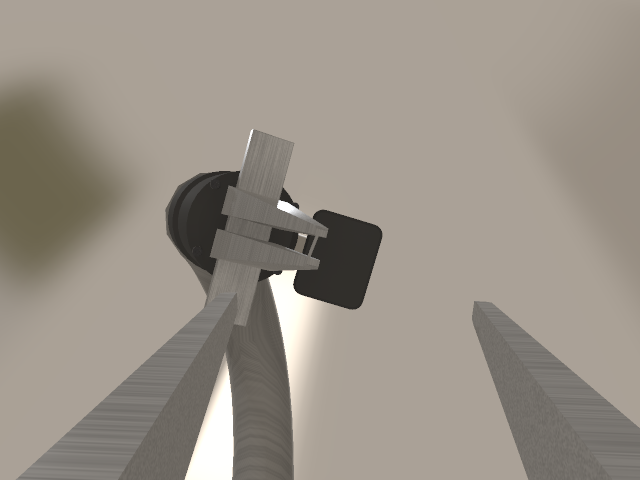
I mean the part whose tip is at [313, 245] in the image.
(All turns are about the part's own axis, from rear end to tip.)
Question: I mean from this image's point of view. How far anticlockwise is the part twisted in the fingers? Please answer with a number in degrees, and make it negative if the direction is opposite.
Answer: -7
